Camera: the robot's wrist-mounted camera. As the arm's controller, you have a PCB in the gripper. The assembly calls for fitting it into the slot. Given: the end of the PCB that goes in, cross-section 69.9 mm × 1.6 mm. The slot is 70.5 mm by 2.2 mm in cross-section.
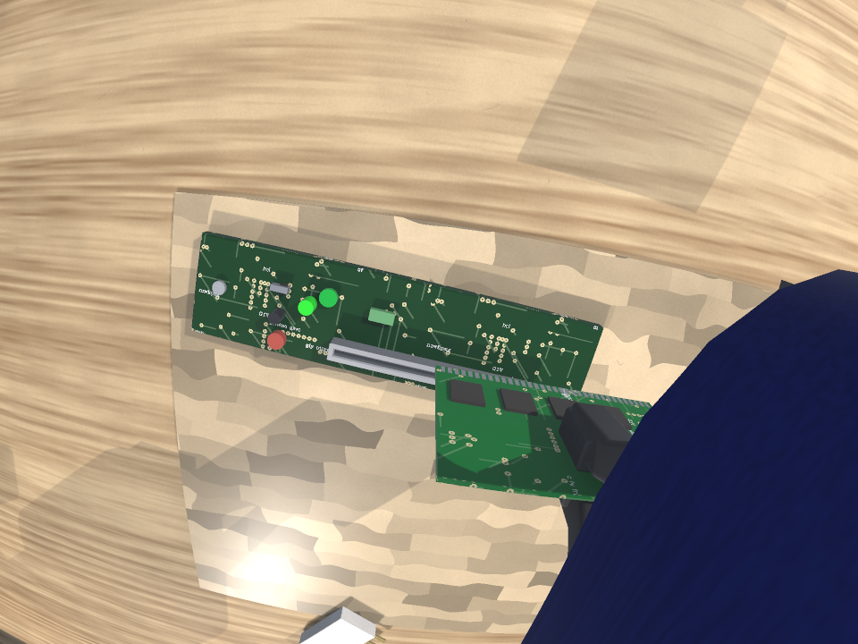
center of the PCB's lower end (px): (549, 387)
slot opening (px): (430, 375)
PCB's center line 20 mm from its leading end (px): (565, 421)
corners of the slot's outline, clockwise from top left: (336, 350), (523, 392), (521, 397), (335, 356)
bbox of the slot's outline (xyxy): [335, 350, 523, 397]
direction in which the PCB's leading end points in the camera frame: [0.01, -0.32, 0.95]
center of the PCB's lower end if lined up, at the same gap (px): (431, 412)
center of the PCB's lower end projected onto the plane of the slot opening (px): (530, 354)
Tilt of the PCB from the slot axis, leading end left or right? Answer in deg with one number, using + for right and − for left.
1
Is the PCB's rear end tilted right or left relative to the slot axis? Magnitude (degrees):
1 degree left
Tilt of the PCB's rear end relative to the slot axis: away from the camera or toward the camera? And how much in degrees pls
2 degrees away
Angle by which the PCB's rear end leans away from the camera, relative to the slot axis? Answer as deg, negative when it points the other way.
2
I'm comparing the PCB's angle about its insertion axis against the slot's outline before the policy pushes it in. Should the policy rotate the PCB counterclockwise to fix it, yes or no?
No.
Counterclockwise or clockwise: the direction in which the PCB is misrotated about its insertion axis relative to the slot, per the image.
counterclockwise
